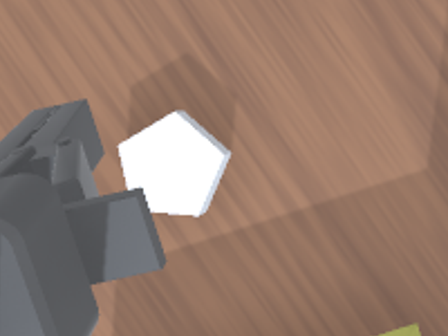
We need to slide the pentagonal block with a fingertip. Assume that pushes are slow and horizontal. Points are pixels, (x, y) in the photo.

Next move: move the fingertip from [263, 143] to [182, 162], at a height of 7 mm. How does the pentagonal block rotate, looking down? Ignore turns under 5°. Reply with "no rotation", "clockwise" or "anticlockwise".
no rotation
